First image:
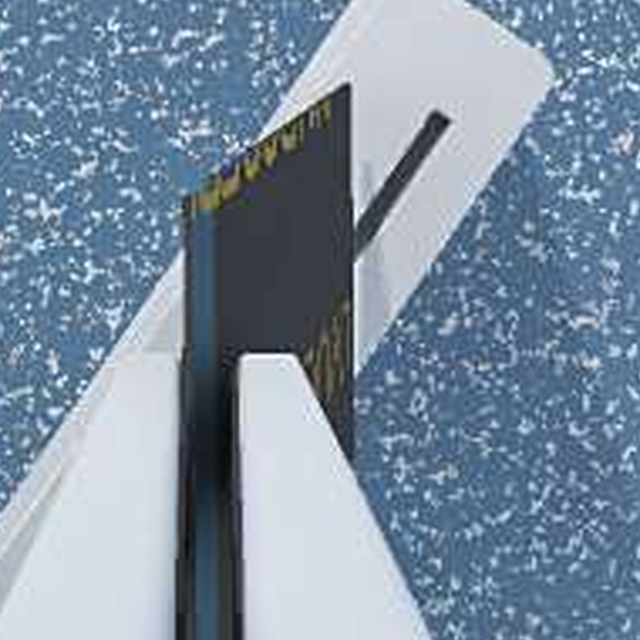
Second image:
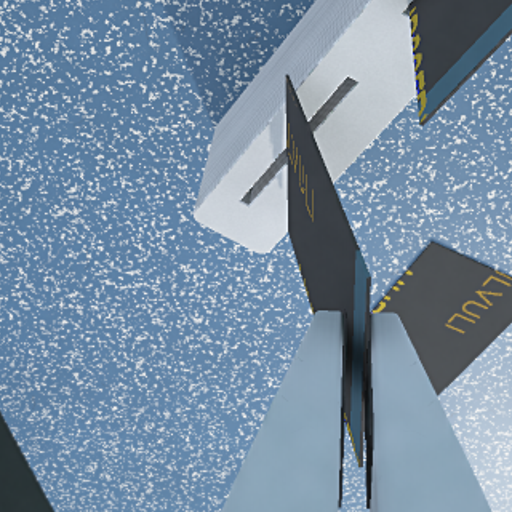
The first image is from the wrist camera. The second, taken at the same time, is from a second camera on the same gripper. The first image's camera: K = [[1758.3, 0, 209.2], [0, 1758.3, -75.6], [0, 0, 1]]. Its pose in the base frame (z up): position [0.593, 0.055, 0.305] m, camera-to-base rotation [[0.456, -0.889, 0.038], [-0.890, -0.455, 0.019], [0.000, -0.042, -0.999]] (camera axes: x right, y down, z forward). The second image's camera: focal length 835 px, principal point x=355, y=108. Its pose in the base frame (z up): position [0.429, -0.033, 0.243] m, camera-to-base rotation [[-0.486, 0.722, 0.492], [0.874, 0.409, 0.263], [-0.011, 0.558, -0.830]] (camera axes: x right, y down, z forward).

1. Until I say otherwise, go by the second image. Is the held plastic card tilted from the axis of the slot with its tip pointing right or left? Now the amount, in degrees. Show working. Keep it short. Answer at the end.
Tip at x=288, y=157
50 mm back along its center line: x=326, y=267
If it were straight, that would be at x=271, y=283
The difference has a component of 51.5 px right
At about 4.17 px/mm, that's 51.5 / 4.17 = 12.4 mm
Its back end leans asin(12.4 / 50) = 14° that way, so its tip points left
=> Left, 14°
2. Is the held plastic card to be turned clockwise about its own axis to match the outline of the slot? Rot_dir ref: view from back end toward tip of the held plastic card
Yes
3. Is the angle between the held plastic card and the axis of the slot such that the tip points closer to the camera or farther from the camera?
Farther
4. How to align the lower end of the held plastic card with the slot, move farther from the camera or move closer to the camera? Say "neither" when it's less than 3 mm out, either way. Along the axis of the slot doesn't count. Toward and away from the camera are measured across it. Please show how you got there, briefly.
Tip at x=288, y=157, slot at x=295, y=144
Gap along the axis ≈ 4.0 mm
Pushed straight in, it lands at x=289, y=148
Its miss has a component of 4.7 px farther from the camera
Scale that way ≈ 2.73 px/mm
Offset = 4.7 / 2.73 = 1.7 mm
=> neither
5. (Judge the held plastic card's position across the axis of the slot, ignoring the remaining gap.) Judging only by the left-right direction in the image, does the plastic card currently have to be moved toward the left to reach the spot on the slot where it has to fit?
No
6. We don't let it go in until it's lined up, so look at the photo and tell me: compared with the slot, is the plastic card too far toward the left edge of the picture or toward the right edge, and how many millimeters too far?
Toward the left edge, 1.7 mm
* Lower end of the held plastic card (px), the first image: x=350, y=268
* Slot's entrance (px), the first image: x=335, y=275
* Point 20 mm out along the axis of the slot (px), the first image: x=346, y=298
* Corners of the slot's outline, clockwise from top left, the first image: x=434, y=109, x=452, y=121, x=235, y=442, x=217, y=429
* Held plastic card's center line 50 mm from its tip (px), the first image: x=272, y=367
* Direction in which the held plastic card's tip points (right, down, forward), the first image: [0.26, -0.04, 0.97]
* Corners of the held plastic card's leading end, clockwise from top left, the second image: x=285, y=78, x=288, y=78, x=290, y=227, x=288, y=228
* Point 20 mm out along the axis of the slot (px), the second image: x=290, y=188
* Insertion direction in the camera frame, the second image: [0.01, -0.56, 0.83]
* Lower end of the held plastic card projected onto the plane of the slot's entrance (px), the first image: x=348, y=264
